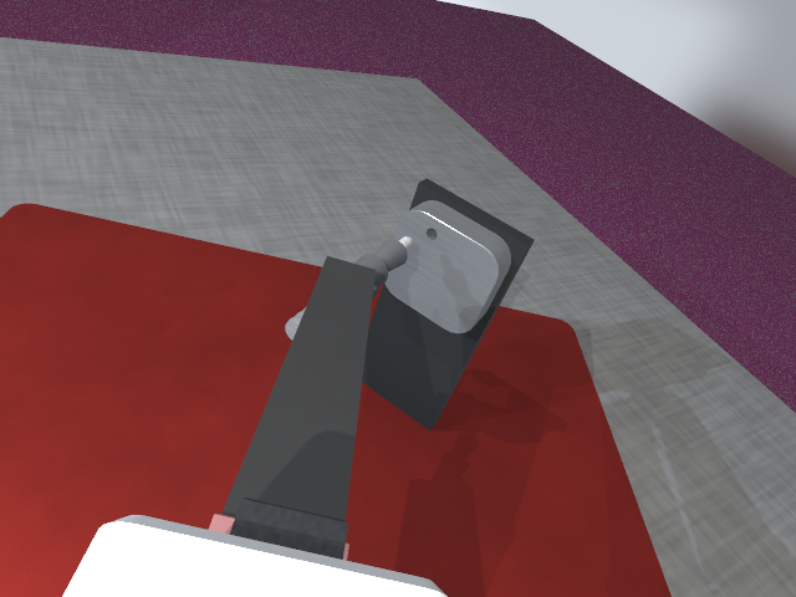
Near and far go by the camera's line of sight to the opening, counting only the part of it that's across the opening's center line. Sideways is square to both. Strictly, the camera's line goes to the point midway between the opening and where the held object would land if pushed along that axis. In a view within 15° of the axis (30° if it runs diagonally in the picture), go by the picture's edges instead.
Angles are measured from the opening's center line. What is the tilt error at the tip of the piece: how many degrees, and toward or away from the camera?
2° away from the camera
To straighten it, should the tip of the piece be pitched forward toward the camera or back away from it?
The tip should be pitched forward toward the camera.
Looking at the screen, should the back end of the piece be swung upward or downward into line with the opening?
upward
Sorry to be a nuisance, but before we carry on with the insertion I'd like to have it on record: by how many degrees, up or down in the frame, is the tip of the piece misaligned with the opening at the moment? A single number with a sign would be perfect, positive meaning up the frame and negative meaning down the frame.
+3°
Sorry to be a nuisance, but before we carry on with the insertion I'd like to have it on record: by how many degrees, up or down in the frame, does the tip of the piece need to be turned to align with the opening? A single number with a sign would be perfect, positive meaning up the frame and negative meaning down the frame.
-3°
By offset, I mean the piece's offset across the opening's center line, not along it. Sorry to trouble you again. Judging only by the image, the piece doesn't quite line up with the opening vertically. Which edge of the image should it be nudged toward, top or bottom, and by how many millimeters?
Bottom, 3.2 mm
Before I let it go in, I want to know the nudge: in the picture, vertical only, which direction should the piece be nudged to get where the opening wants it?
Down
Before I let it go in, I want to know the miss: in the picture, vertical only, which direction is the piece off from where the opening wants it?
Up
